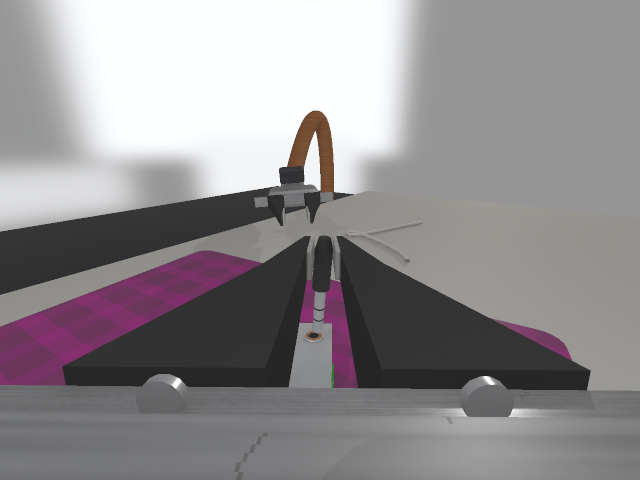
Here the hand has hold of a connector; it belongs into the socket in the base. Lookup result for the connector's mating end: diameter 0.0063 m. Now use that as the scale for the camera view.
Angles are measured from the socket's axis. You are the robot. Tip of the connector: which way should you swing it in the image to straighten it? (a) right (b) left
a

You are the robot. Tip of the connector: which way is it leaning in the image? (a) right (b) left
b

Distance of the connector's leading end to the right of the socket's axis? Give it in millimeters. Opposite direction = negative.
2.3

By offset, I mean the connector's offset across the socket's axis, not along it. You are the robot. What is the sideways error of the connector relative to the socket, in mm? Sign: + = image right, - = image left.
+2.3 mm

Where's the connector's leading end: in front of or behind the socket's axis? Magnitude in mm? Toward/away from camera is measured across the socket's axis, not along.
in front, 6.0 mm

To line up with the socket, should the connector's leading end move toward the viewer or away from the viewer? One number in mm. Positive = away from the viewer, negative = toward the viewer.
6.0

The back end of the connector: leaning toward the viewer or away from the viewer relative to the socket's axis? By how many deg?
toward, 7°

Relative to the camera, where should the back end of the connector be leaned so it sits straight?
Away from the camera
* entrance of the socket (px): (313, 335)
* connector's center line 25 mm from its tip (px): (320, 295)
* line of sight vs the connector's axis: 52°
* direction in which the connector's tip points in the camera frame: [-0.07, 0.94, 0.34]
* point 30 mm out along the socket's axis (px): (313, 291)
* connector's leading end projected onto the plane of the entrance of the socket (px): (317, 340)
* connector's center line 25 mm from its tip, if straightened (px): (317, 292)
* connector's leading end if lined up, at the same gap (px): (313, 325)
